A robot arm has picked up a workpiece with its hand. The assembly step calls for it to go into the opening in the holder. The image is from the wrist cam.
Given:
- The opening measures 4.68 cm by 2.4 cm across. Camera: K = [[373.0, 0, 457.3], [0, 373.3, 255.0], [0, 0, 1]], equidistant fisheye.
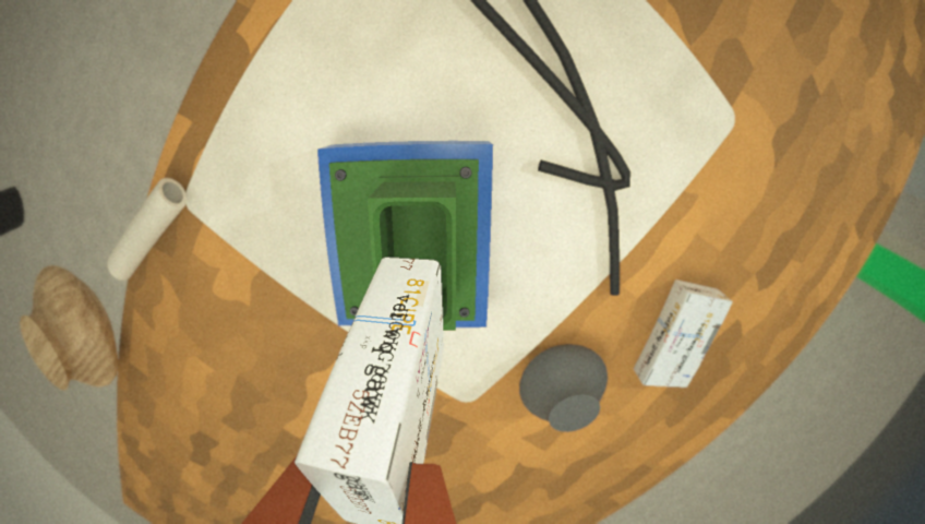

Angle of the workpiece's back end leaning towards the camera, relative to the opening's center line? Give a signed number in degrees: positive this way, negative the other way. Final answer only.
-13
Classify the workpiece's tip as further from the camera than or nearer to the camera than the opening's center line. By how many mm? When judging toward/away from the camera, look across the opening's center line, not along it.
7.8 mm further
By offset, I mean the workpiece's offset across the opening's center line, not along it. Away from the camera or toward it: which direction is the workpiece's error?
Away from the camera.
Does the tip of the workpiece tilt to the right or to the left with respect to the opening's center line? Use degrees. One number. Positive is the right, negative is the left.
3
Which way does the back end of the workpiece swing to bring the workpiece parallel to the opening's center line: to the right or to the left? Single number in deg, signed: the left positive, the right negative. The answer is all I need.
-3
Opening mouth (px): (413, 269)
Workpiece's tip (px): (414, 309)
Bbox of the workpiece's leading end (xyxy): [380, 256, 444, 351]
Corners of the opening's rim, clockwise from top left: (377, 207), (446, 206), (447, 323), (386, 322)
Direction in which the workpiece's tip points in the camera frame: [0.10, -0.56, 0.82]
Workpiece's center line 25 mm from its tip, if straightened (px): (406, 352)
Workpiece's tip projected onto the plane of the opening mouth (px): (418, 289)
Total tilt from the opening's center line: 14°
